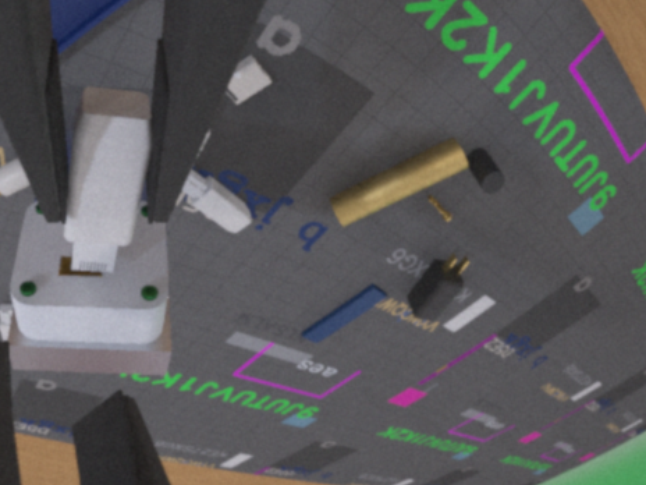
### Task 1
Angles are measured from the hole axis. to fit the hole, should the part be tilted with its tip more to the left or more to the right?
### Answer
right
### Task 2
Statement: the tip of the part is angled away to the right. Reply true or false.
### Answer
false
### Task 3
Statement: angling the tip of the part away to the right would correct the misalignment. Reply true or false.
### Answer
true
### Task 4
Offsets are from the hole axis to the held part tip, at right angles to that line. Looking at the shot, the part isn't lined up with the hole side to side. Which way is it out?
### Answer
Right
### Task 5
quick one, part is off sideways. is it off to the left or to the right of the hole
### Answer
to the right
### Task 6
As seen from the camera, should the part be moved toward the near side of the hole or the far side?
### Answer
far
